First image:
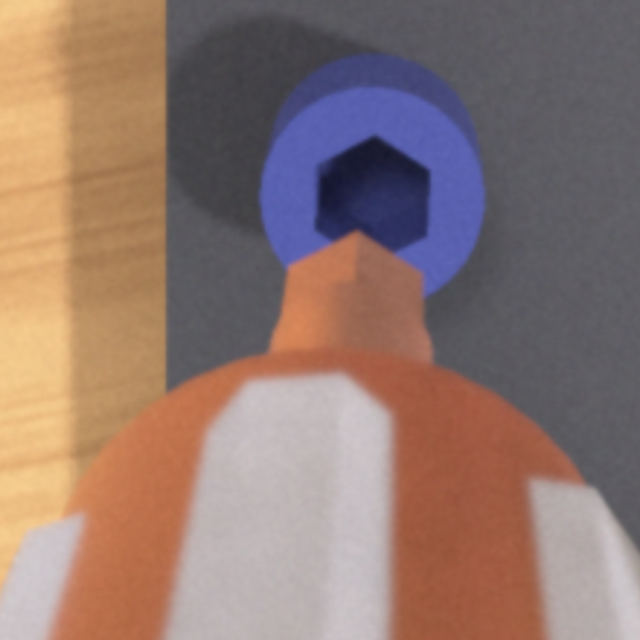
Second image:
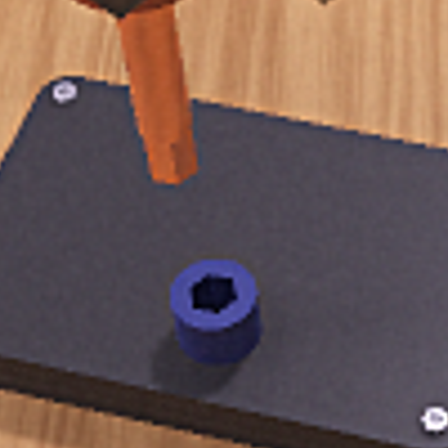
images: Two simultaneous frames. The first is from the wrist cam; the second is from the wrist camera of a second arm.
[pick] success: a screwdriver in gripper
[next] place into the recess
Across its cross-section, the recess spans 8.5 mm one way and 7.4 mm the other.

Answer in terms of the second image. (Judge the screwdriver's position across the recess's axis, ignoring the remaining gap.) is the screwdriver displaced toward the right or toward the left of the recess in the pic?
toward the left
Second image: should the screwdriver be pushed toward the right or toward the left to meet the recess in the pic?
toward the right
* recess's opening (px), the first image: (372, 200)
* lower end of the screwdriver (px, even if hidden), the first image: (354, 304)
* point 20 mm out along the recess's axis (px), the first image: (368, 286)
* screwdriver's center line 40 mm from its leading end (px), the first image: (336, 591)
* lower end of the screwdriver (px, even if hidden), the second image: (173, 167)
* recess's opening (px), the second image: (213, 293)
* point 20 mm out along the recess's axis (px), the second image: (200, 218)
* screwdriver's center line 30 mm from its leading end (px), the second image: (147, 27)
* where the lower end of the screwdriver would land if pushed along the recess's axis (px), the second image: (197, 293)
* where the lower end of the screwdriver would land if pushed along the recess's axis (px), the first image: (363, 160)
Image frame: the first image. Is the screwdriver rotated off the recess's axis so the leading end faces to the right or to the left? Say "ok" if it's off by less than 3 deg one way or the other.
ok
